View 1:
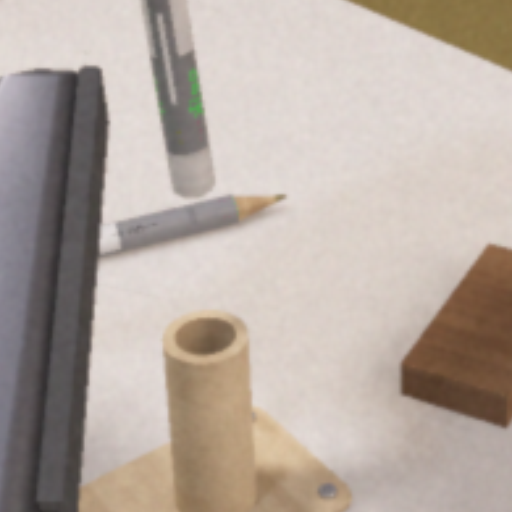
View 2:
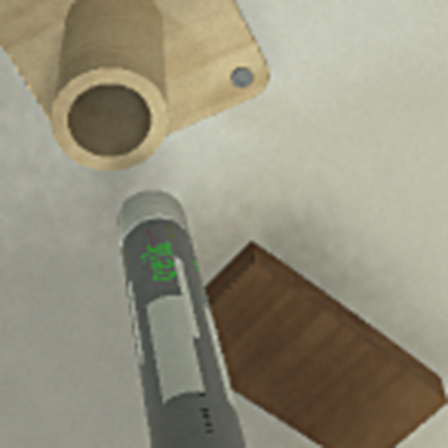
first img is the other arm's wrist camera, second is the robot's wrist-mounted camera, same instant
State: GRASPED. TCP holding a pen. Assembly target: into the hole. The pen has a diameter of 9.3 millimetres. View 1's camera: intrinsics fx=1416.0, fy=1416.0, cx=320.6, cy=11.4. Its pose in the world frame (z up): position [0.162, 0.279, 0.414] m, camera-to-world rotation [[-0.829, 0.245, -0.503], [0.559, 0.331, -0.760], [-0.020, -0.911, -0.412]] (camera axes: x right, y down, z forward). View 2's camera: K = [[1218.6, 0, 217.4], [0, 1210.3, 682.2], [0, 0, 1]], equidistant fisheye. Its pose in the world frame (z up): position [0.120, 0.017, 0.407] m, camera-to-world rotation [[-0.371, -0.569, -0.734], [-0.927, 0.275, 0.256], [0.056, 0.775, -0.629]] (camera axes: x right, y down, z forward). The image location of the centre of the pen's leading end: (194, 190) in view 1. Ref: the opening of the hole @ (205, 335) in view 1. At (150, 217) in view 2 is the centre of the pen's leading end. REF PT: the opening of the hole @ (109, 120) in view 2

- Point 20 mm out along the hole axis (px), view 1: (200, 258)
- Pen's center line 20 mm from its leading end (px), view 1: (180, 104)
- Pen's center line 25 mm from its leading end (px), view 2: (167, 299)
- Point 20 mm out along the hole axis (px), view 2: (107, 174)
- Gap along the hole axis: 33.2 mm
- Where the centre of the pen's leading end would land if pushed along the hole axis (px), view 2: (147, 120)
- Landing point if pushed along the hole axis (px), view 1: (203, 319)

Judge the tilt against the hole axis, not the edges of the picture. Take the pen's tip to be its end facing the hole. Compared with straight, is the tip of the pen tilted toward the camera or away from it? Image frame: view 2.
The tip is tilted 5° away from the camera.

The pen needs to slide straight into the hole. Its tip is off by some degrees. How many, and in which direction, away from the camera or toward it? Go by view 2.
5 degrees, away from the camera.

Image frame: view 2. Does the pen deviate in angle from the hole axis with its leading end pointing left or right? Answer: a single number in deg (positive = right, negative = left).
-4

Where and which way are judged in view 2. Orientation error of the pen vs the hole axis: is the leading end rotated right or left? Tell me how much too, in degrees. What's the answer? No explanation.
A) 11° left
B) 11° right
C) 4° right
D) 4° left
D

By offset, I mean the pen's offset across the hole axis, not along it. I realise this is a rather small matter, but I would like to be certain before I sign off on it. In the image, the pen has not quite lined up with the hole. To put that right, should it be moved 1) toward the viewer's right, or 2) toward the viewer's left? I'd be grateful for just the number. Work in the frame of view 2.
2

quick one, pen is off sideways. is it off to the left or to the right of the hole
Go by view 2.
to the right

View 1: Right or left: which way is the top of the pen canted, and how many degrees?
Left, 5 degrees

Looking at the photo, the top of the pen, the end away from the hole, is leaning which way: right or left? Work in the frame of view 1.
left

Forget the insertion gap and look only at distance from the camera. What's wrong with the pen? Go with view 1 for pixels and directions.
Too far from the camera.

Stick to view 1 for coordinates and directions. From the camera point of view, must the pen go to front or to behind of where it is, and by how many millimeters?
To front, 6.1 mm
